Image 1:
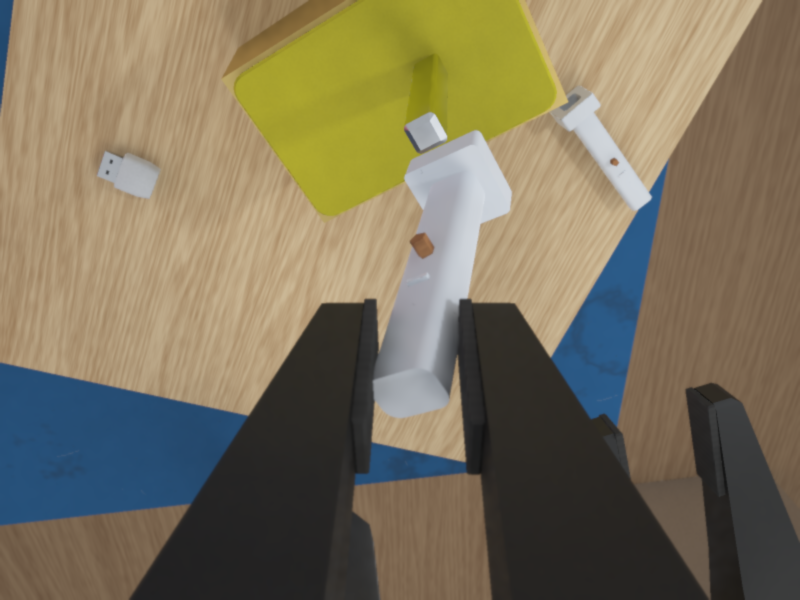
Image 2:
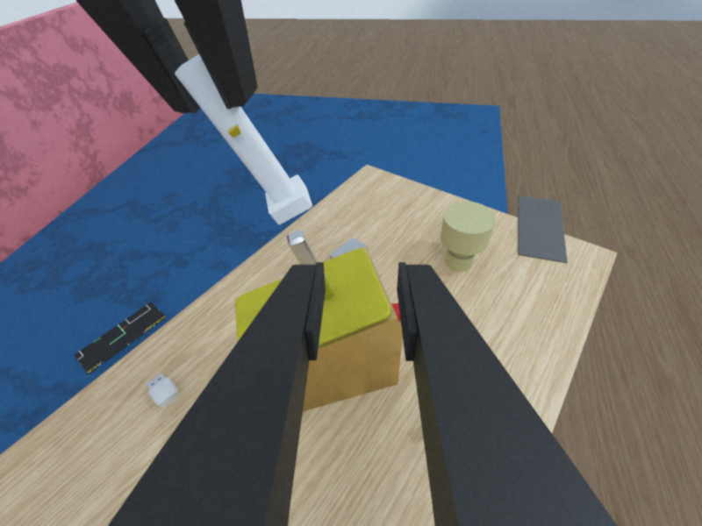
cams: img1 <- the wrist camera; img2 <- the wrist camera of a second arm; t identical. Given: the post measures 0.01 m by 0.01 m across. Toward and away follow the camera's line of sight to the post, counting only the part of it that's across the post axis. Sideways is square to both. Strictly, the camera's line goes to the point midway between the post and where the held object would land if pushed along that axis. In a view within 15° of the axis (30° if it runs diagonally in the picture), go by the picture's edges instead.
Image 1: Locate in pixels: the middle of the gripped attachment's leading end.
(461, 177)
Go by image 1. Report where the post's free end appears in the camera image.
(425, 135)
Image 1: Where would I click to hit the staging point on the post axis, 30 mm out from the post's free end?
(421, 182)
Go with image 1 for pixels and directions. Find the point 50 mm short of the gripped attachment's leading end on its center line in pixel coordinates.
(431, 299)
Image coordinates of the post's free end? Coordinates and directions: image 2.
(294, 235)
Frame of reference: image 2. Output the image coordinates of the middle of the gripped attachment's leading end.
(292, 205)
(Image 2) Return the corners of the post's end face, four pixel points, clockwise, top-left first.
(288, 234), (298, 229), (300, 237), (289, 241)
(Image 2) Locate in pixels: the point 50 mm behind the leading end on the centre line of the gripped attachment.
(232, 122)
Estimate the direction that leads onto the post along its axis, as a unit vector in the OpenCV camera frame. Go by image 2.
[0.27, 0.62, 0.74]
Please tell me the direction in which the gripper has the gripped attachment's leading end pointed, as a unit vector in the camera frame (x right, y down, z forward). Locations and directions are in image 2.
[0.39, 0.58, 0.71]
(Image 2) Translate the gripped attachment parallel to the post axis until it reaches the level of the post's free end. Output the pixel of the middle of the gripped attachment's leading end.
(309, 236)
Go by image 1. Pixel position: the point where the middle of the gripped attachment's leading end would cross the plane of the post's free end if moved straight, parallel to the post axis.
(460, 140)
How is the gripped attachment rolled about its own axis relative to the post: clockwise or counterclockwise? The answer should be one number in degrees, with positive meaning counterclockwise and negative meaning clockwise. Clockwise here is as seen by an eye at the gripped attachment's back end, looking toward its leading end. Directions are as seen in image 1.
1
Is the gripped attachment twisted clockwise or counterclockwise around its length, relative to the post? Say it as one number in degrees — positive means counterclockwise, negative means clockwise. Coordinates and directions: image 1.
1
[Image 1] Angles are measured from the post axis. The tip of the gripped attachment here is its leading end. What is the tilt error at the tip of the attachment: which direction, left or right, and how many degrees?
Right, 7°
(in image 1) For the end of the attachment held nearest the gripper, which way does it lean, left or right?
left
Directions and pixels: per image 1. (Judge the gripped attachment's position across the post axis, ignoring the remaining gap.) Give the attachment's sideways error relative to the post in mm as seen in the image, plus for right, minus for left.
+9.9 mm
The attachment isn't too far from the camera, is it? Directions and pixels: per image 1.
Yes, it is.
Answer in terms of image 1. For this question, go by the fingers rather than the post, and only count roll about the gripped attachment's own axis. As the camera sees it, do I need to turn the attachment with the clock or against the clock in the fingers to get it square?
with
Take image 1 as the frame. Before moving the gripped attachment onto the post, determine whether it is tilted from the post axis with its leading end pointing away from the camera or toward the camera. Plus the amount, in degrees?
Toward, 3°
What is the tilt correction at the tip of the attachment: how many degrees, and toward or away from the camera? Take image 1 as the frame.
3° away from the camera
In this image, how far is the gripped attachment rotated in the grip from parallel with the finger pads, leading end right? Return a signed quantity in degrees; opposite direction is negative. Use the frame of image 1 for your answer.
10
